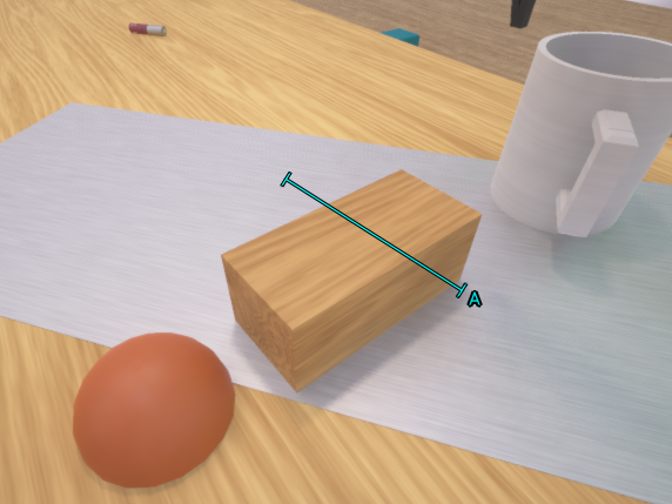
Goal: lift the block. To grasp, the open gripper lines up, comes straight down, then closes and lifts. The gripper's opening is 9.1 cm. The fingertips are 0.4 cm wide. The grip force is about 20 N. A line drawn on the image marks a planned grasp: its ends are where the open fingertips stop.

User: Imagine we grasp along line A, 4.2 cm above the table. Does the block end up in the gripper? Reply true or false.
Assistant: false
